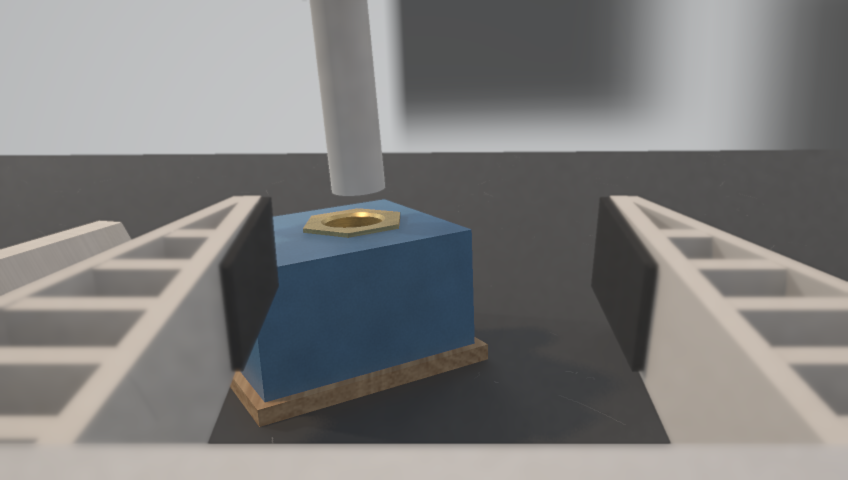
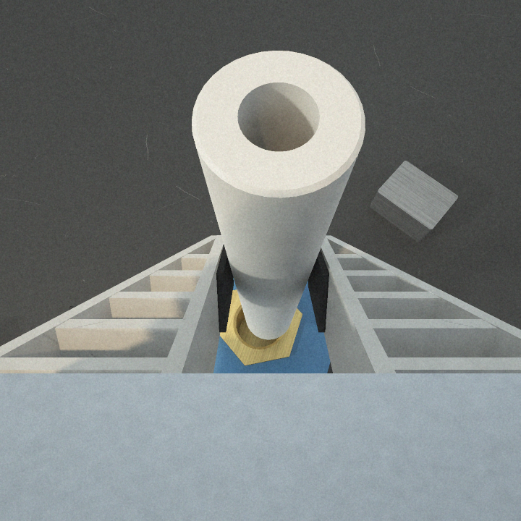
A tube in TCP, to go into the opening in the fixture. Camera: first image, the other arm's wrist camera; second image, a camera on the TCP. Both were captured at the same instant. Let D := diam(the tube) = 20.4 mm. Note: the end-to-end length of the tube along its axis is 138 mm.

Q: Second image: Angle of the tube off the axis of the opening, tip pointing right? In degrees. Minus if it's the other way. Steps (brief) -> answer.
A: Tip at [268, 316]
50 mm back along its center line: [269, 290]
If it were straight, that would be at [269, 282]
The difference has a component of 0.1 px left
At about 3.07 px/mm, that's 0.1 / 3.07 = 0.0 mm
Its tail end leans asin(0.0 / 50) = 0° that way
Answer: 0

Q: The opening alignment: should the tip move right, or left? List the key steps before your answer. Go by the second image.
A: Tip at [268, 316], opening at [259, 322]
Gap along the axis ≈ 12.5 mm
Pushed straight in, it lands at [268, 322]
Its miss has a component of 8.6 px right
Scale that way ≈ 2.11 px/mm
Offset = 8.6 / 2.11 = 4.1 mm
Answer: Left

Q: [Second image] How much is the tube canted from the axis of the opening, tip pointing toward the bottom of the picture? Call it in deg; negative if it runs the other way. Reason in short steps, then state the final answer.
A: Tip at [268, 316]
50 mm back along its center line: [269, 290]
If it were straight, that would be at [269, 282]
The difference has a component of 7.4 px toward the bottom of the picture
At about 2.94 px/mm, that's 7.4 / 2.94 = 2.5 mm
Its tail end leans asin(2.5 / 50) = 3° that way, so its tip points toward the top of the picture
Answer: -3

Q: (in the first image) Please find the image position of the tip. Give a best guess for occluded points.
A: [358, 189]

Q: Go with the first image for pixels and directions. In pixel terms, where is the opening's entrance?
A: [353, 219]

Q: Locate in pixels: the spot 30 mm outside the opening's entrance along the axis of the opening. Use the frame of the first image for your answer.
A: [347, 143]

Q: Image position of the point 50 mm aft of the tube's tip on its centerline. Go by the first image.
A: [344, 54]

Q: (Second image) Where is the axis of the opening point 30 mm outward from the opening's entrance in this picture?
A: [258, 307]

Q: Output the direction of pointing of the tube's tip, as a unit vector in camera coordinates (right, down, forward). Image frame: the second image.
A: [0.00, 0.30, 0.95]

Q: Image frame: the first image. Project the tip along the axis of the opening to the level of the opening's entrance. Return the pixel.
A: [360, 221]

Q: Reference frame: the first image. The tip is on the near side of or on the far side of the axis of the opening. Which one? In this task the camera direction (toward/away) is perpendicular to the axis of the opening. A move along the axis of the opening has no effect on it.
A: Near side

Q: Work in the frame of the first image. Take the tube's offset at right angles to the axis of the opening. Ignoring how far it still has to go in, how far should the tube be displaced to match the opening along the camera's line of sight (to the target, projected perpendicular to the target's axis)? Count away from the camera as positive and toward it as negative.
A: +2.9 mm
